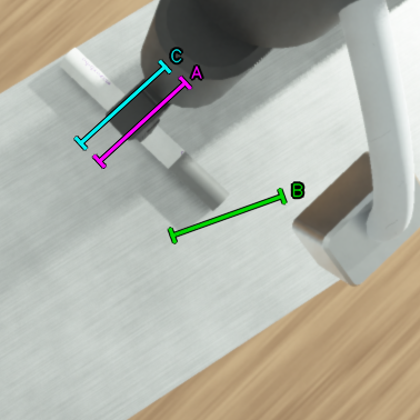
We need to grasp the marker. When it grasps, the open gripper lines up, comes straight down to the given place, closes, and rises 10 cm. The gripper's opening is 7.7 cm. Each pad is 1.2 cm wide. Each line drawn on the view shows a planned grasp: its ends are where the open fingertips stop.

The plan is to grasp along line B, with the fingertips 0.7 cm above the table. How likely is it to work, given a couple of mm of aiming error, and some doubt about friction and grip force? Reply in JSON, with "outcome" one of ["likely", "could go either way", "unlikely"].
{"outcome": "unlikely"}
